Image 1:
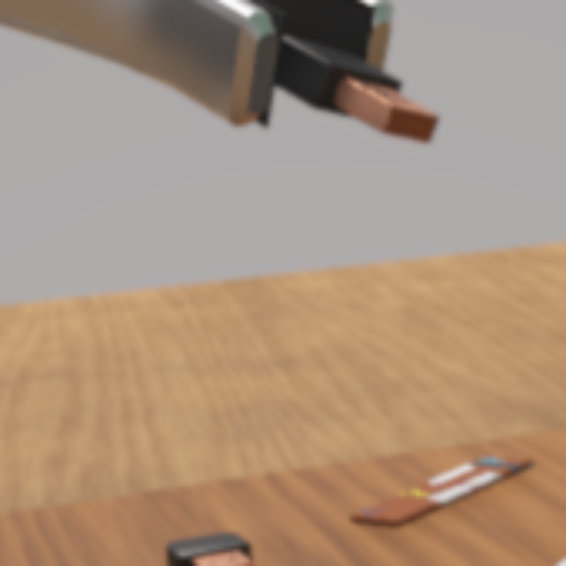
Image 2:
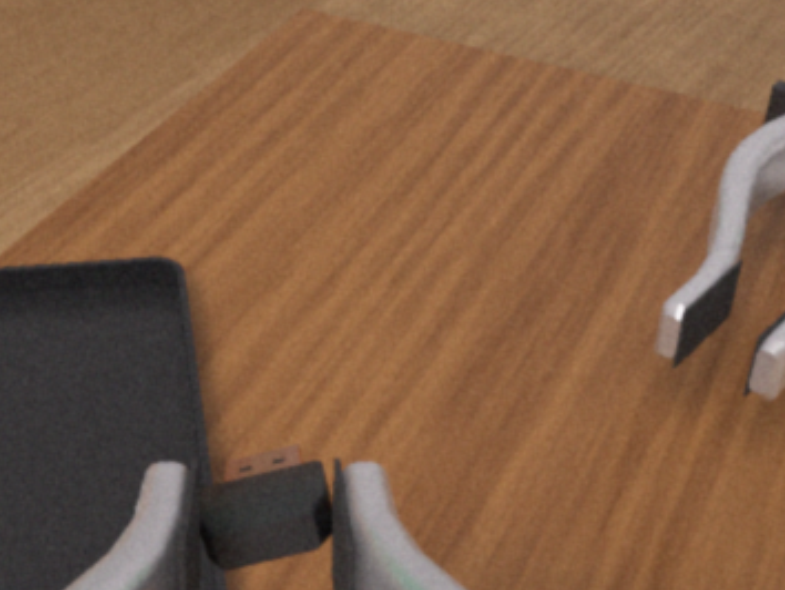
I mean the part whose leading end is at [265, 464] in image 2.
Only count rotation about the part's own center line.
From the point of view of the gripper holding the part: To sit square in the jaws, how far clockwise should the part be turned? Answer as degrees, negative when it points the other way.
14.5
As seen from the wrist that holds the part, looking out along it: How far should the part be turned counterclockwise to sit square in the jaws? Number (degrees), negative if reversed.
-14.5
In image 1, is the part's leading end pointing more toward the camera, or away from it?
toward
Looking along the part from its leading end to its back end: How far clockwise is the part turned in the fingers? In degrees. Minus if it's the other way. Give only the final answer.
14.5
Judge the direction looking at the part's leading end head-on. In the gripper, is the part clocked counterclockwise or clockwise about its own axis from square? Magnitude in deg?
clockwise, 14.5°
